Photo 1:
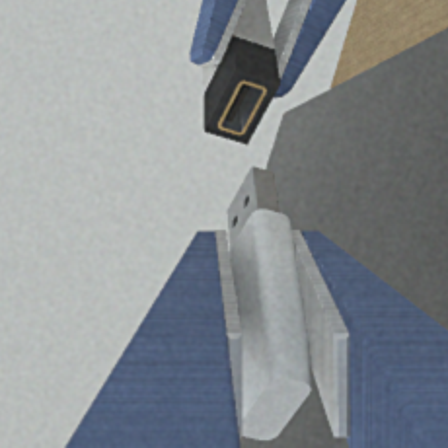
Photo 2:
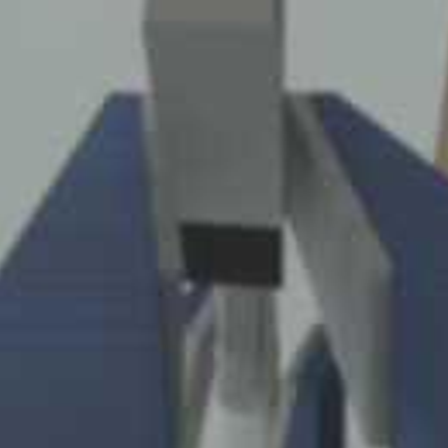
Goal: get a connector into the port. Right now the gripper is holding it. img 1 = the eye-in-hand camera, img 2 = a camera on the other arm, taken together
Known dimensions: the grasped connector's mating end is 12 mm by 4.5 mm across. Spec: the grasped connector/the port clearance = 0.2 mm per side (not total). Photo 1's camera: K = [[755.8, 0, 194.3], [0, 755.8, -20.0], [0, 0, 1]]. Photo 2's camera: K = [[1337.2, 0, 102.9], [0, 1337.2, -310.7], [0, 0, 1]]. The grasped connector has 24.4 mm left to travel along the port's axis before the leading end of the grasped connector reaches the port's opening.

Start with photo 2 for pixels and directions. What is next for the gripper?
It's lined up and straight, so slide it straight in.

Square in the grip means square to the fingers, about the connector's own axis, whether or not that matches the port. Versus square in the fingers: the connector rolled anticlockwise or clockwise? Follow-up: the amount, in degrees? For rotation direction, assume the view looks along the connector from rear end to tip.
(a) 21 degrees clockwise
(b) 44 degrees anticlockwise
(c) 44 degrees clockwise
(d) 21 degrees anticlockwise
a

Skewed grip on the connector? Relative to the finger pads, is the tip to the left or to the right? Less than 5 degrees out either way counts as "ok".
ok
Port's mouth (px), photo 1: [241, 108]
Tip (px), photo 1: [250, 191]
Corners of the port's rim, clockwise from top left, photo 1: [242, 82], [264, 89], [241, 133], [219, 126]
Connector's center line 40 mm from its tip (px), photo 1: [272, 400]
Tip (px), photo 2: [241, 297]
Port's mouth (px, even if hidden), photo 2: [233, 198]
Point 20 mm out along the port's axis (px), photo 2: [239, 281]
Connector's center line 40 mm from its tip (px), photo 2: [253, 421]
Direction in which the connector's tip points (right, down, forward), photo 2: [-0.11, -0.73, -0.68]
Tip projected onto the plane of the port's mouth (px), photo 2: [235, 198]
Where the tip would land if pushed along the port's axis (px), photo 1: [242, 108]

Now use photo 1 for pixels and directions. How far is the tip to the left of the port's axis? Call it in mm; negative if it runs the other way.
0
